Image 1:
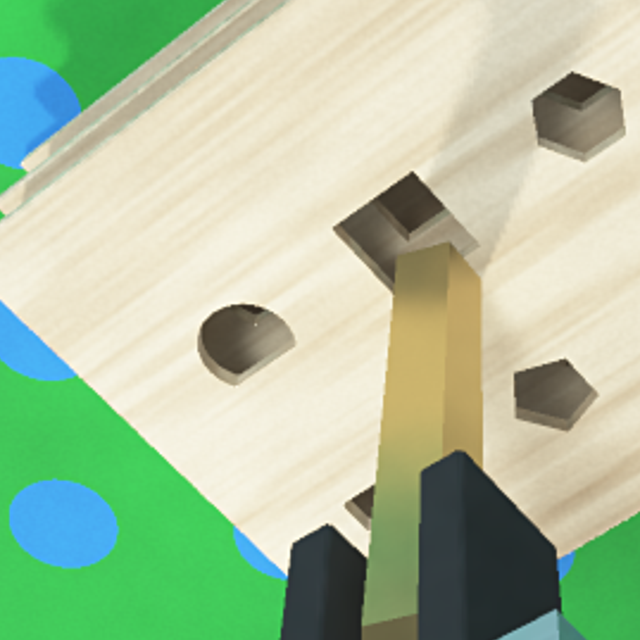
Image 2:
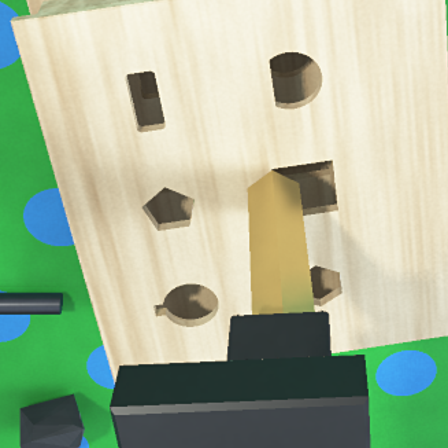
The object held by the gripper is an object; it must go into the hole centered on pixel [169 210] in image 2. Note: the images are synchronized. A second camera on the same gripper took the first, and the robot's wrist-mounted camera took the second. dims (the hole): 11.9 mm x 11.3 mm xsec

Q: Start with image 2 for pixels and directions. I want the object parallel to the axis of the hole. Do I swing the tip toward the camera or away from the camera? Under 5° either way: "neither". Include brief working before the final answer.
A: Tip at [273, 192]
30 mm back along its center line: [281, 286]
If it were straight, that would be at [284, 282]
The difference has a component of 3.7 px away from the camera
At about 4.13 px/mm, that's 3.7 / 4.13 = 0.9 mm
Its back end leans asin(0.9 / 30) = 2° that way, so its tip points toward the camera
So: neither

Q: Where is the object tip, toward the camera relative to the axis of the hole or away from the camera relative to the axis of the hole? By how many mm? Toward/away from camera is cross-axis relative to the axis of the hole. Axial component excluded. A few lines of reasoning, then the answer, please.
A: Image 2: tip at [273, 192], hole at [169, 210]
Image 1: tip at [435, 279], hole at [552, 395]
Let g be the gap along the axis, d the offset away from image 2's camera, and s the offset to the right in image 2
s ≈ 23.1 mm
In image 2 it looks -4.9 mm out along the axis: 0.58 g + 0.81 d - 0.08 s = -4.9
In image 1 it looks -14.5 mm out along the axis: 0.59 g - 0.39 d - 0.7 s = -14.5
Solving: g = 0.2 mm, d = -3.9 mm
So: toward, 3.9 mm

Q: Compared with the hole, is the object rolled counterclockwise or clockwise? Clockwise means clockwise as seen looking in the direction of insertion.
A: clockwise

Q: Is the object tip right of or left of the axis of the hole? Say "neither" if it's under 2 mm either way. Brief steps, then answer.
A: Tip at [273, 192], hole at [169, 210]
Gap along the axis ≈ 0.4 mm
Pushed straight in, it lands at [273, 191]
Its miss has a component of 104.4 px right
Scale that way ≈ 4.51 px/mm
Offset = 104.4 / 4.51 = 23.1 mm
So: right
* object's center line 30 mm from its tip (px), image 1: [427, 426]
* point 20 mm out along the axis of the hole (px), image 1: [553, 496]
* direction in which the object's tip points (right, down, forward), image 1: [0.03, -0.38, 0.92]
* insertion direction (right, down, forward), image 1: [0.06, -0.38, 0.92]
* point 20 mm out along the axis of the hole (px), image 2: [165, 269]
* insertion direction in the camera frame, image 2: [-0.08, -0.43, 0.90]
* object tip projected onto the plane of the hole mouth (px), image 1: [435, 278]
